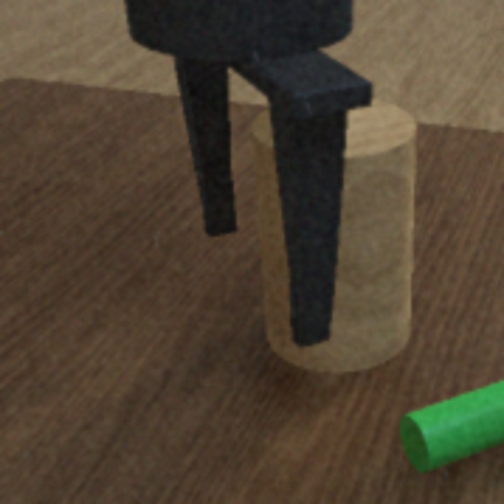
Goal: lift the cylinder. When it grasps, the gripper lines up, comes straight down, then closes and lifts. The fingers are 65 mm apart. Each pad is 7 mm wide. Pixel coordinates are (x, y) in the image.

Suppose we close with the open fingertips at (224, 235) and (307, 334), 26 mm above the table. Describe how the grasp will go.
It slips out as the fingers close.
